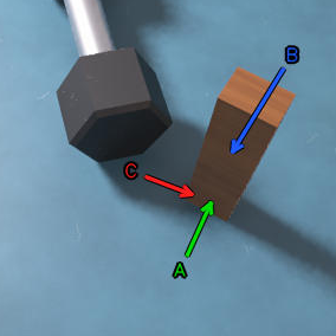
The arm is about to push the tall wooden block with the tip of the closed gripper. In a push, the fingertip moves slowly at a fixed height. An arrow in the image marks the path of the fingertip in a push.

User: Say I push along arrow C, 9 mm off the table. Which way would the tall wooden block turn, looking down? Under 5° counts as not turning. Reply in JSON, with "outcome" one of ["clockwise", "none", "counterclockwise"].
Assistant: {"outcome": "counterclockwise"}

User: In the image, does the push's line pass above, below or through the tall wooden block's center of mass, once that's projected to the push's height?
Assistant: Below it

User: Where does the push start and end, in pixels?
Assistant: From [146, 177] to [191, 194]
